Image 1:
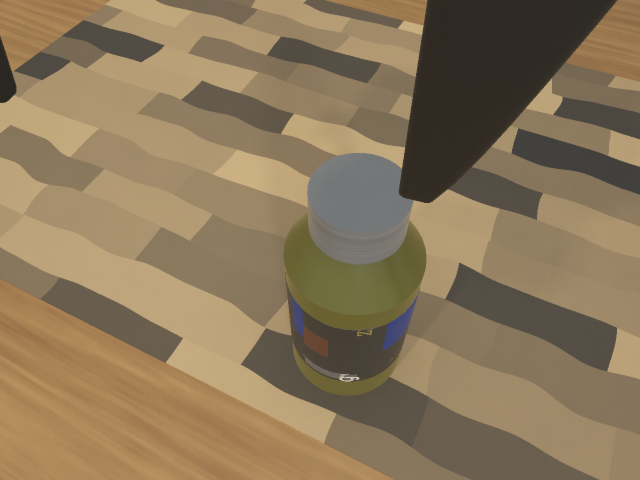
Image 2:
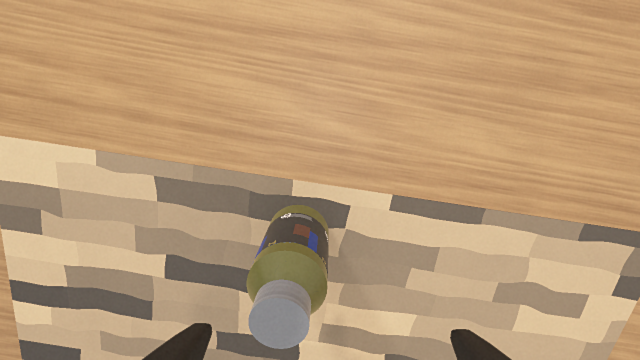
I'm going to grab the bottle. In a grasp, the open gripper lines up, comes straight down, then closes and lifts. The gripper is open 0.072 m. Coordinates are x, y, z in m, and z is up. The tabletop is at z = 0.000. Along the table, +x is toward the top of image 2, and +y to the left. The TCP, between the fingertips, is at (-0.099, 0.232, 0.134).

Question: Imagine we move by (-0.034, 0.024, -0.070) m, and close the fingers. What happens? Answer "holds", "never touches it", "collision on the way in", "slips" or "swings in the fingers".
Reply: holds
